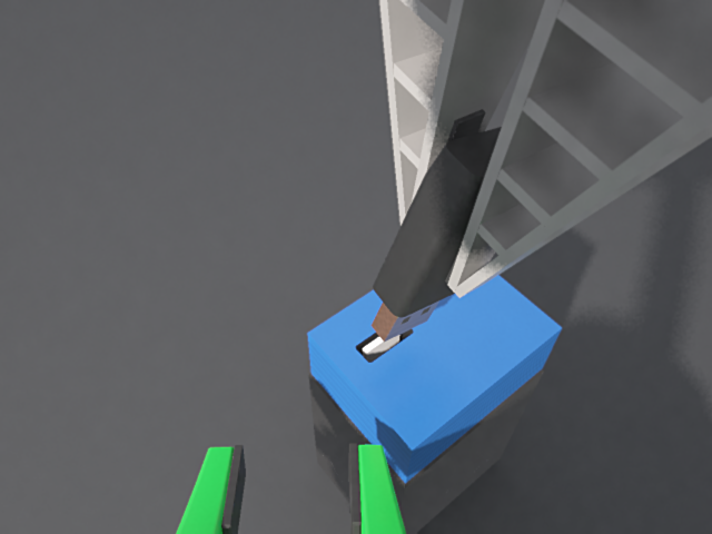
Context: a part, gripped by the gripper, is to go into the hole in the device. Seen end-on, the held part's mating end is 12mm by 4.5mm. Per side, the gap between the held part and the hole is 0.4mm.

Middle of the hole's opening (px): x=384, y=339
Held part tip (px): x=399, y=323
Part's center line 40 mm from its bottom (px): x=482, y=176
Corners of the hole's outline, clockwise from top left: x=353, y=347, x=398, y=316, x=414, y=331, x=369, y=364
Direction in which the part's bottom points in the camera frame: [-0.27, 0.63, 0.73]
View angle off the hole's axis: 32°
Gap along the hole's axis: 9.8 mm
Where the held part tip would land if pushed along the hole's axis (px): x=396, y=348
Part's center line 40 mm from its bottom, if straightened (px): x=417, y=175
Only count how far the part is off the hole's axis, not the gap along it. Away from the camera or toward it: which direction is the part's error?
Toward the camera.
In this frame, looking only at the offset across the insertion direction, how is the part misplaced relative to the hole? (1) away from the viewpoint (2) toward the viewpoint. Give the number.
2
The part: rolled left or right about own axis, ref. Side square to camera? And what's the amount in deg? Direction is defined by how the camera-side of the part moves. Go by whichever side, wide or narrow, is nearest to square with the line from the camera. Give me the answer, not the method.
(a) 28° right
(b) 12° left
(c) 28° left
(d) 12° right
c
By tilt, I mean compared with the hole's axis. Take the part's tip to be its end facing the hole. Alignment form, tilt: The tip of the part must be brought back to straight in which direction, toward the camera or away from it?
The tip must be brought back 4° away from the camera.
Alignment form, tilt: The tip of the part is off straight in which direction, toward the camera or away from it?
The tip is off straight by 4° toward the camera.
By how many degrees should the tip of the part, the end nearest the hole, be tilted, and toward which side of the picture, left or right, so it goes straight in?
15° to the right
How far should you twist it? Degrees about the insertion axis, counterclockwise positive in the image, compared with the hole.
+3
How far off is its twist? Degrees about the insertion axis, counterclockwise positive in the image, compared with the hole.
-3
